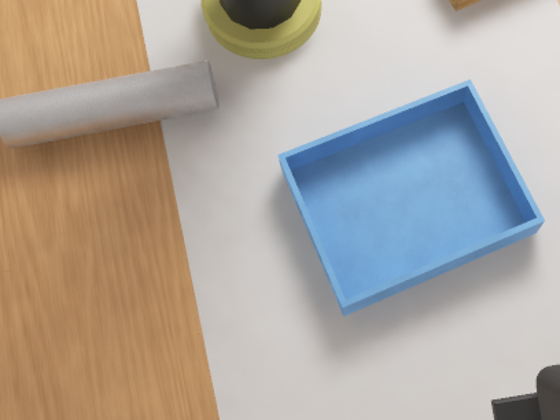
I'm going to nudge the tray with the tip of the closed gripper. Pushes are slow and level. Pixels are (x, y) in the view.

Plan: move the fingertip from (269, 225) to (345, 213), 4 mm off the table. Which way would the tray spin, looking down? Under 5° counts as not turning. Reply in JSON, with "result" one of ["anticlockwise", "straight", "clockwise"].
{"result": "straight"}
